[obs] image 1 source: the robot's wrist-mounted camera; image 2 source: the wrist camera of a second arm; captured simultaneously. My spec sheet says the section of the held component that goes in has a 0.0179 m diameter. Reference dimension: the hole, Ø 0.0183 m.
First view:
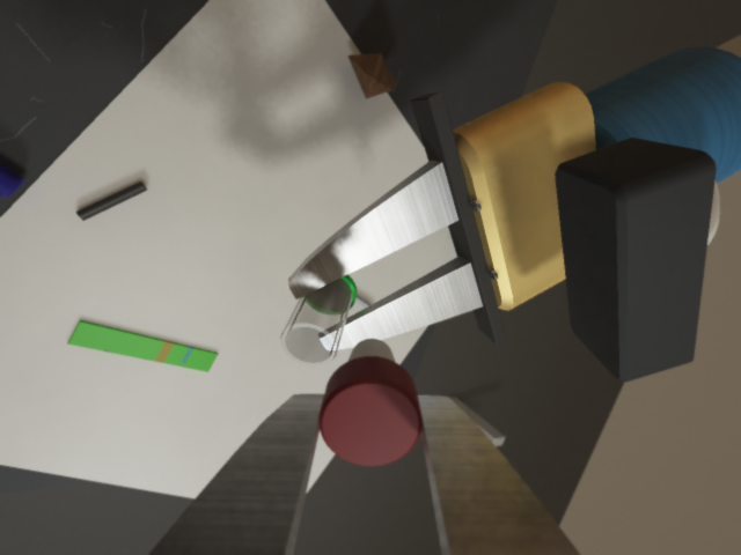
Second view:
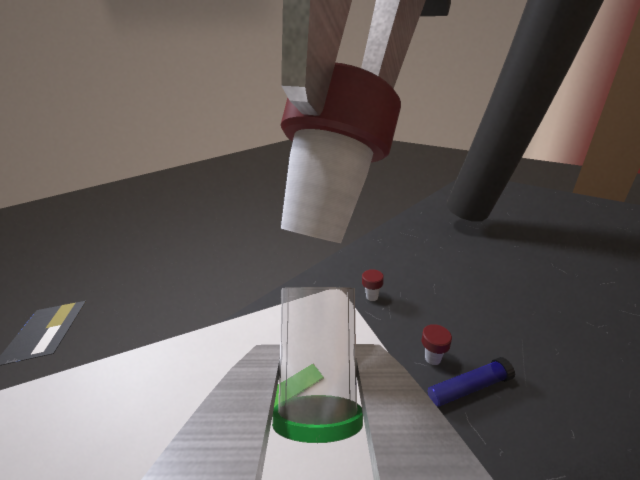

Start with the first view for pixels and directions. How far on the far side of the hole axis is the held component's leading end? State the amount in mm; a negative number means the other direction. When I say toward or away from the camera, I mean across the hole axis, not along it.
-14

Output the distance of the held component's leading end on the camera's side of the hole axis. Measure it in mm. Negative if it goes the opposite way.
+14

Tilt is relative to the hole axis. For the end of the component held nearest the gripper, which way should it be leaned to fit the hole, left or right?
left

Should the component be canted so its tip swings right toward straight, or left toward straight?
Right

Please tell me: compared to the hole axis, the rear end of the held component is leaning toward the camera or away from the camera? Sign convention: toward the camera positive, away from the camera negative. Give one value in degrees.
+18

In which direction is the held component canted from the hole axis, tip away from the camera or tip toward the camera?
away
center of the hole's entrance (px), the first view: (308, 345)
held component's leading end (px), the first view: (371, 357)
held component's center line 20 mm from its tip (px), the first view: (371, 393)
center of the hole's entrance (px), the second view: (318, 288)
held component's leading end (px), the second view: (311, 235)
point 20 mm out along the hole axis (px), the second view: (318, 224)
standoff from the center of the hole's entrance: 11 mm
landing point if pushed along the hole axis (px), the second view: (310, 284)
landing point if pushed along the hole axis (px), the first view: (375, 335)

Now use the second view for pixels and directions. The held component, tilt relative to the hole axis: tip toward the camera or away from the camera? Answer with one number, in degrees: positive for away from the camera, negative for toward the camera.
+13
